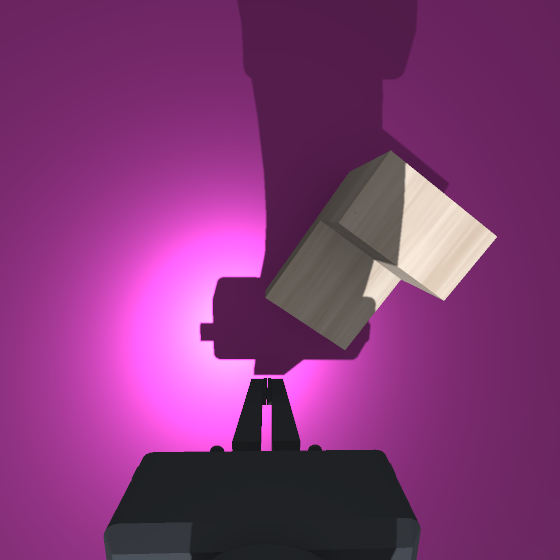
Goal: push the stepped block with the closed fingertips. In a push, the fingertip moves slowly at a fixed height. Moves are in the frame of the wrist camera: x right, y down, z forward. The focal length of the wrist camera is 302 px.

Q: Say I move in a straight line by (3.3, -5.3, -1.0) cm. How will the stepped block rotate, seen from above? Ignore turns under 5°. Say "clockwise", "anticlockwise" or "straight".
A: straight

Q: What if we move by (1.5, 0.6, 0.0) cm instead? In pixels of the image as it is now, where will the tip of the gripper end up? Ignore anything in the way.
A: (292, 391)

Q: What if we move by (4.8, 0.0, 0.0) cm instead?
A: (350, 381)

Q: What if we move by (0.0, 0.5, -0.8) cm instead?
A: (266, 396)

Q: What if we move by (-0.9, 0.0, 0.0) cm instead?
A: (251, 381)

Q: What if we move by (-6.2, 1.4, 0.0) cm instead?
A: (159, 405)
